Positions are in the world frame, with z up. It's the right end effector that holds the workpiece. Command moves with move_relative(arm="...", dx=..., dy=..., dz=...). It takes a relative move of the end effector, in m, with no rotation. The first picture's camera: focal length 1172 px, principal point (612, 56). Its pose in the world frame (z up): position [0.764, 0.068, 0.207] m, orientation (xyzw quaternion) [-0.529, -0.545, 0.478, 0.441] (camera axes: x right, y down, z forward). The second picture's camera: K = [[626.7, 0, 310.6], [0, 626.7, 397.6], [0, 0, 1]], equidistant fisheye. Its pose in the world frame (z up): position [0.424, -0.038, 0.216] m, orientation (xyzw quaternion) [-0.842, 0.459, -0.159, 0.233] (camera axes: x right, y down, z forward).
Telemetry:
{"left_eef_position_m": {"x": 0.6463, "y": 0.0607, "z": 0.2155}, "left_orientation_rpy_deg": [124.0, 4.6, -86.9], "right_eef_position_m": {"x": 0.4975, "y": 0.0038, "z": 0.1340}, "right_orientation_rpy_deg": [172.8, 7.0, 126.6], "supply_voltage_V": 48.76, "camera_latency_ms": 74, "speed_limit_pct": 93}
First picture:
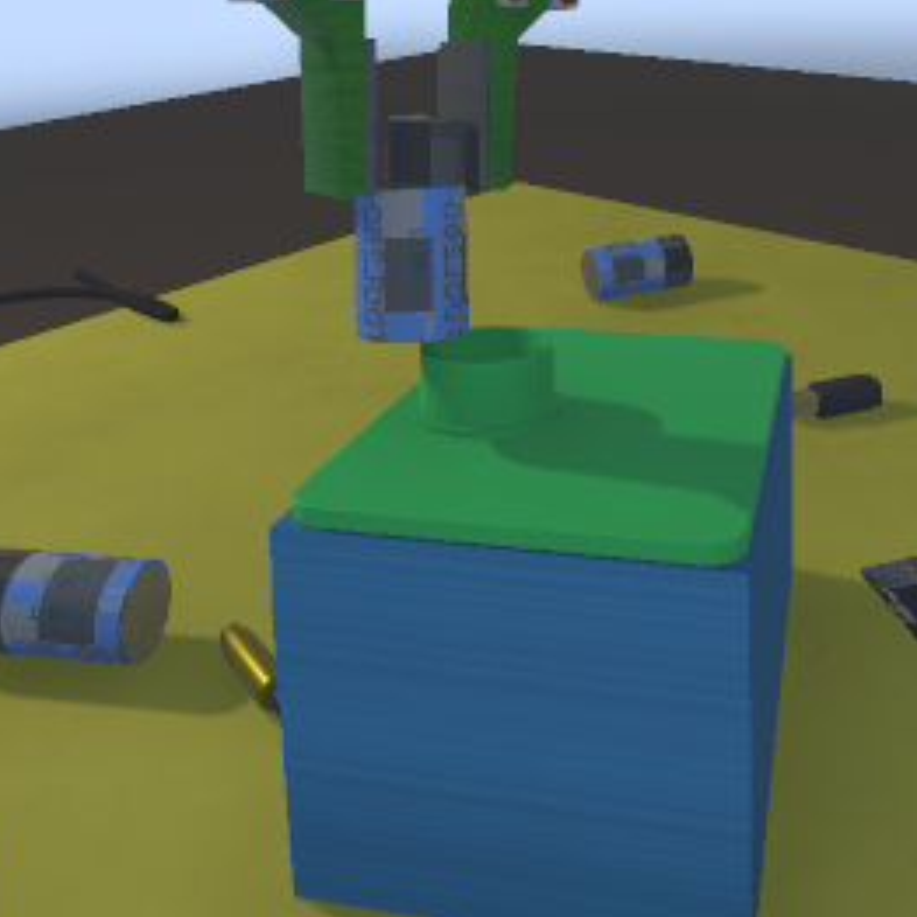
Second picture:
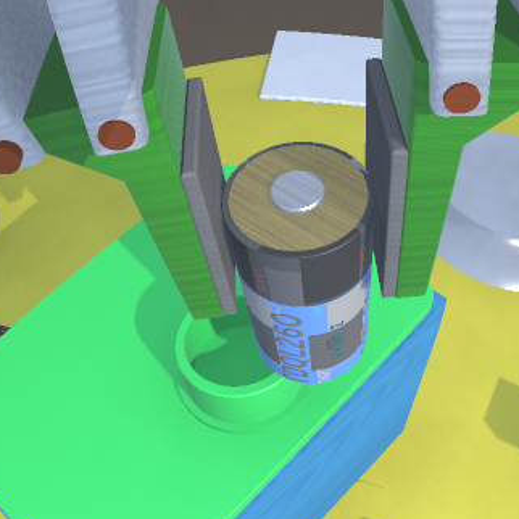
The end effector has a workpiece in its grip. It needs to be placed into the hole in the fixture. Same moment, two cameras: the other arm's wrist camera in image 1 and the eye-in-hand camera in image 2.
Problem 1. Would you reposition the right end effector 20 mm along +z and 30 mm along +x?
move_relative(arm="right", dx=0.0300, dy=0.0000, dz=0.0200)
